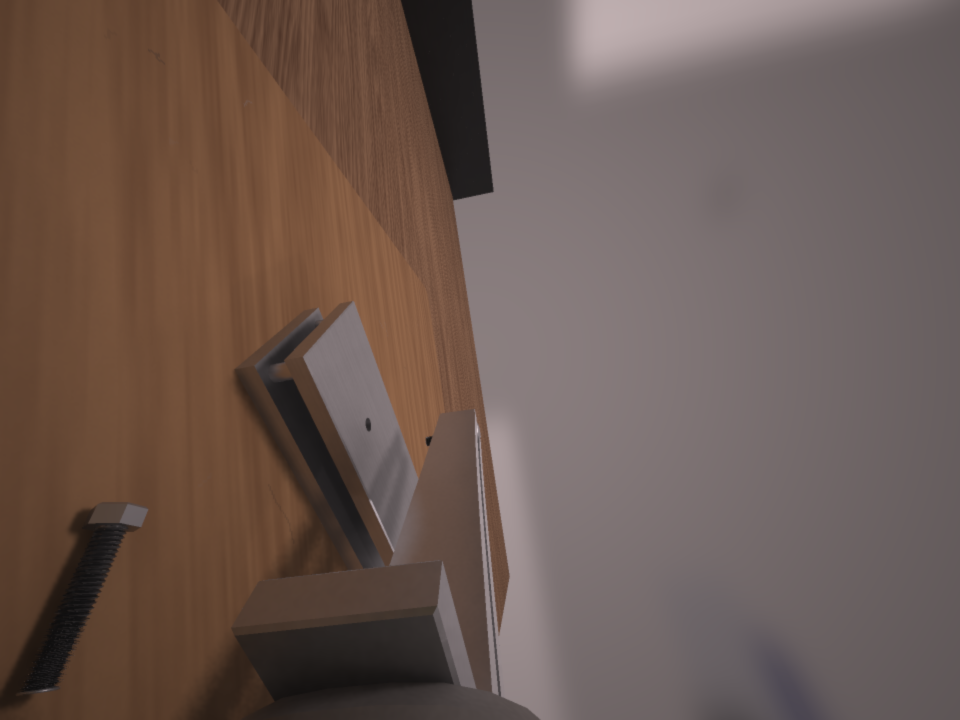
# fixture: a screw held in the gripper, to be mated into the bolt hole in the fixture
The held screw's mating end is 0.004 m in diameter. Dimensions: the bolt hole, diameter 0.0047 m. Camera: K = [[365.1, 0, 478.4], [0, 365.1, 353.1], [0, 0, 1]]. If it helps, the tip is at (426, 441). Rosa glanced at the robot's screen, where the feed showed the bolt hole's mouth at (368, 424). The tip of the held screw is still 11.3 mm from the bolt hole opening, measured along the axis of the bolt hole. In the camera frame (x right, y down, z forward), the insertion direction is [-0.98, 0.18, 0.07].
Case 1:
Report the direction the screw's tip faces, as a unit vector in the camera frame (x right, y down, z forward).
[-0.97, 0.22, 0.09]
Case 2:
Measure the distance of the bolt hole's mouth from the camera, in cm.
12.9 cm
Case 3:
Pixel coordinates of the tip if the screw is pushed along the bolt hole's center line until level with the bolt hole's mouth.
(399, 446)
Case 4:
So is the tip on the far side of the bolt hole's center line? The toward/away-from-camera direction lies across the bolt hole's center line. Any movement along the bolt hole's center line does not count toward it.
yes
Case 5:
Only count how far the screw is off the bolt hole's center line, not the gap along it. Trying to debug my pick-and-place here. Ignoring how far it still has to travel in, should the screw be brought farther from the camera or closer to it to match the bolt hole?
Closer
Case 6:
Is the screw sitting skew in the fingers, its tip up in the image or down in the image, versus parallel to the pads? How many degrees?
down, 5°
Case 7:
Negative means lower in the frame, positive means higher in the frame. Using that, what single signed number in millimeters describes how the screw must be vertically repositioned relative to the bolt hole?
+10 mm
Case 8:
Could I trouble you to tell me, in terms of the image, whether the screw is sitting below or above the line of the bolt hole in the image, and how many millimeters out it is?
Below, 10 mm
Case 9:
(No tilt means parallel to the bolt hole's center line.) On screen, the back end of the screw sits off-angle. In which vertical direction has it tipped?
Up
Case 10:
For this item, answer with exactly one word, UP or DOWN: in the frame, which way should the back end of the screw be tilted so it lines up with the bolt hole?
DOWN
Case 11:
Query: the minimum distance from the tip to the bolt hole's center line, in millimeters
31 mm
